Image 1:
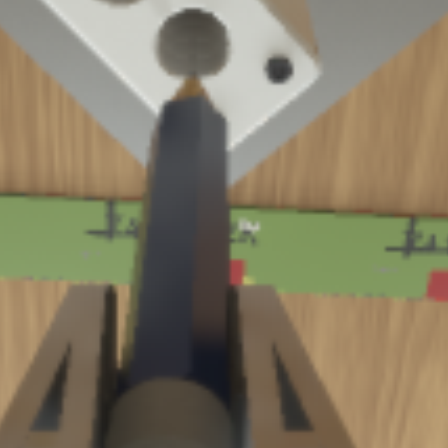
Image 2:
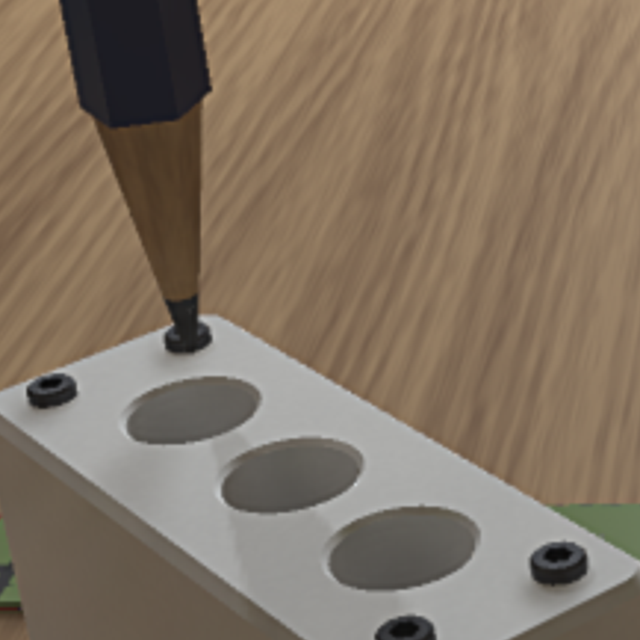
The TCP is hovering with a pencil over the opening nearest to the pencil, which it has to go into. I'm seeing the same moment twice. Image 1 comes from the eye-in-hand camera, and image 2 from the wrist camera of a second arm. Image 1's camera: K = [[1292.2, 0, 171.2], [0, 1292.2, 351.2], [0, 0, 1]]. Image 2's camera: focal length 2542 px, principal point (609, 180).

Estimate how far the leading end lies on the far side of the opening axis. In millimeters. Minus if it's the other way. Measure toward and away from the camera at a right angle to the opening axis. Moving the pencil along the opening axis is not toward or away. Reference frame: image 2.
3

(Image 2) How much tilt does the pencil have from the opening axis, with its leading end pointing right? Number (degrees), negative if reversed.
0

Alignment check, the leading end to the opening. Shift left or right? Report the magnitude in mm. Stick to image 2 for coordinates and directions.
Left, 1 mm

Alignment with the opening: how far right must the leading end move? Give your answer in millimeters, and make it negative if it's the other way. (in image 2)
-1

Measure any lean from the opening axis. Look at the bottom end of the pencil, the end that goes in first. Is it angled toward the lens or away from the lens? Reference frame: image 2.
away
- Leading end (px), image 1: (193, 75)
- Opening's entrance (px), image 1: (192, 44)
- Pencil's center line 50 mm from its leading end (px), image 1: (183, 215)
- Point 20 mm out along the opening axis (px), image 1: (194, 102)
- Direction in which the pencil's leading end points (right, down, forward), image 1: [0.03, -0.50, 0.87]
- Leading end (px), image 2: (191, 351)
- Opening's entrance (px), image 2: (190, 409)
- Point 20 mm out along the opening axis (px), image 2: (148, 184)
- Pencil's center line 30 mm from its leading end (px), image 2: (131, 18)
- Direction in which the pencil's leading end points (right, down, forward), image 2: [0.08, 0.88, 0.47]
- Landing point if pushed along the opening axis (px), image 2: (198, 392)
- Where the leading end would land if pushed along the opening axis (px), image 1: (192, 64)

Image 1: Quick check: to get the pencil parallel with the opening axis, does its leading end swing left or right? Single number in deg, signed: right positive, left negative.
-2
